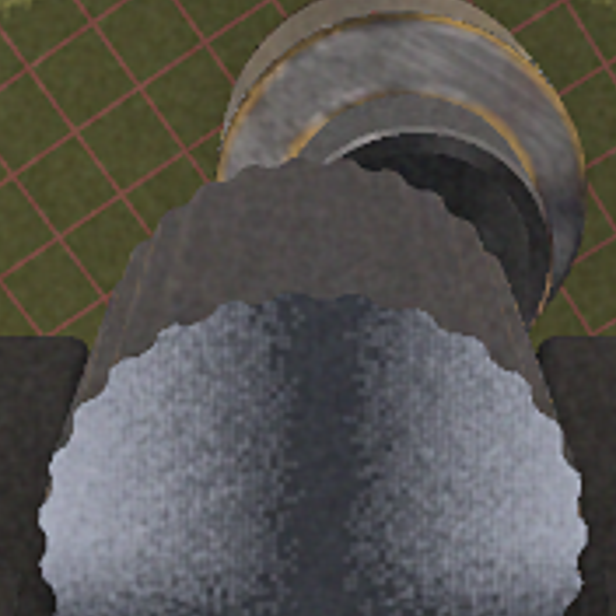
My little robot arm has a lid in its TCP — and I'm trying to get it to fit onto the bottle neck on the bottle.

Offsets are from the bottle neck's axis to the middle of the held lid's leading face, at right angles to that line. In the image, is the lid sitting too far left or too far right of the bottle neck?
Left
